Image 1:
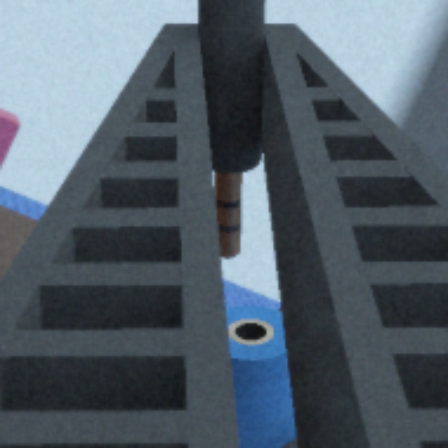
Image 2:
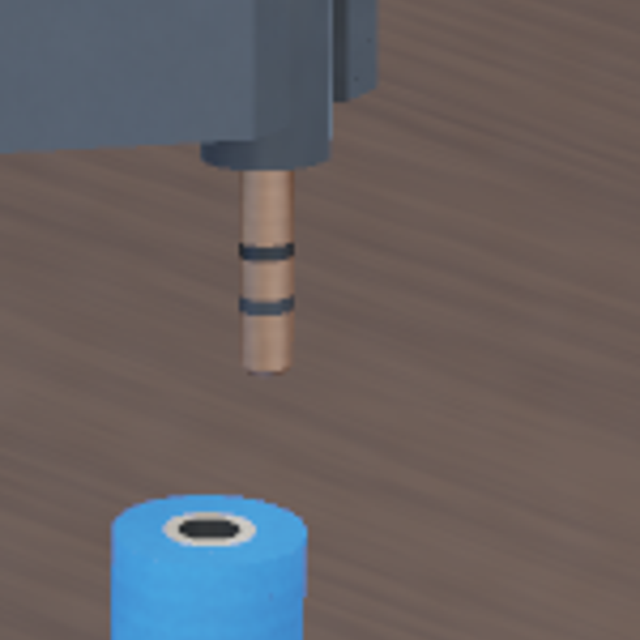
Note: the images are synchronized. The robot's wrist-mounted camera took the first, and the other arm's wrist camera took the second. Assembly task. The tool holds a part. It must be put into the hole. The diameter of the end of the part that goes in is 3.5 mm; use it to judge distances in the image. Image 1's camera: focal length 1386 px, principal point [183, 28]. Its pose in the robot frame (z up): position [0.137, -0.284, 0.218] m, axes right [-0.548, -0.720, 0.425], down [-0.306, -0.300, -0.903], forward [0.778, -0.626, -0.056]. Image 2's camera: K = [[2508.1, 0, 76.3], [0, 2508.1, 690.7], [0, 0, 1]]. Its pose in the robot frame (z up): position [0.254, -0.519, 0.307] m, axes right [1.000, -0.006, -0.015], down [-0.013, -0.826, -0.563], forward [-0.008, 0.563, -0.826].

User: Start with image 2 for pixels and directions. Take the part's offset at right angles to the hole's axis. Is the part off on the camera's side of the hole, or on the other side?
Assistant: the other side

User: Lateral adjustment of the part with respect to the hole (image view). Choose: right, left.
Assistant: Left

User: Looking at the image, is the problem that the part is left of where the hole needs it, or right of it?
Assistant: It's right of it.

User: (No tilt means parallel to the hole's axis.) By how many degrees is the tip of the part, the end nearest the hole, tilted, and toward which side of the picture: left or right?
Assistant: 2° to the right

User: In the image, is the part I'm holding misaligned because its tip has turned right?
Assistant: Yes
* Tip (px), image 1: [227, 253]
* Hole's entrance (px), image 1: [250, 332]
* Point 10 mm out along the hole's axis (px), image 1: [251, 265]
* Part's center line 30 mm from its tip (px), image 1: [231, 42]
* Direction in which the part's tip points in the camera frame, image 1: [0.00, 0.92, 0.38]
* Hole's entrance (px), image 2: [209, 529]
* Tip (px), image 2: [266, 371]
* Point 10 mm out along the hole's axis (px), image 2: [212, 385]
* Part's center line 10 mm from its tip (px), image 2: [266, 219]
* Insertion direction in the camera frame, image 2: [0.00, 0.91, 0.42]
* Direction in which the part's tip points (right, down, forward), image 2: [0.03, 0.91, 0.42]
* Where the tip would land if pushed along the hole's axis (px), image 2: [261, 522]
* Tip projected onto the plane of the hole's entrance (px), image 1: [227, 323]

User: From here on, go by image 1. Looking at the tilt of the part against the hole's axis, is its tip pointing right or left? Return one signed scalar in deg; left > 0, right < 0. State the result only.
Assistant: 1

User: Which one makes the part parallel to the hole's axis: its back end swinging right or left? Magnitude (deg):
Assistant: Left, 1°
